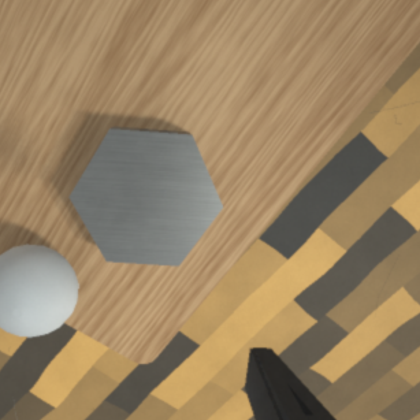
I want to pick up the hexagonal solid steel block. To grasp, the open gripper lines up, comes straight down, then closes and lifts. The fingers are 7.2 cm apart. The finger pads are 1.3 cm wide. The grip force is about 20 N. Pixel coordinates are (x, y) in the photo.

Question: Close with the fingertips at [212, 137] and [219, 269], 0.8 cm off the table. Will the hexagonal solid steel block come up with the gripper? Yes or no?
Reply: No
